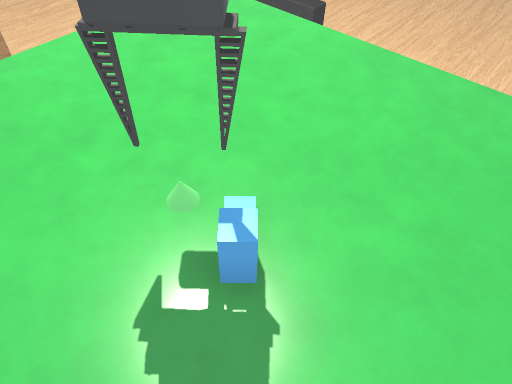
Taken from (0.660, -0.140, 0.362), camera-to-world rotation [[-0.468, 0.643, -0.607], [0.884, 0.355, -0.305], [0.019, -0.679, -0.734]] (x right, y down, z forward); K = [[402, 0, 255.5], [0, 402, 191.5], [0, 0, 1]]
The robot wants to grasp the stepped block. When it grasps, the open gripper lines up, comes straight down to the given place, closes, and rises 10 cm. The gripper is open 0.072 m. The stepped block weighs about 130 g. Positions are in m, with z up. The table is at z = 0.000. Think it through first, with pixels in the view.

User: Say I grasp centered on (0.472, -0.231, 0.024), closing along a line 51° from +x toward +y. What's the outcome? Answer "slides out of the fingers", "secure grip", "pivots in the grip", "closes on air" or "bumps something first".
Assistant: Open fingertips: (243, 242) and (272, 302)
Their height above the table: 0.024 m
Way in: a finger hits the stepped block at (245, 213).
Answer: bumps something first
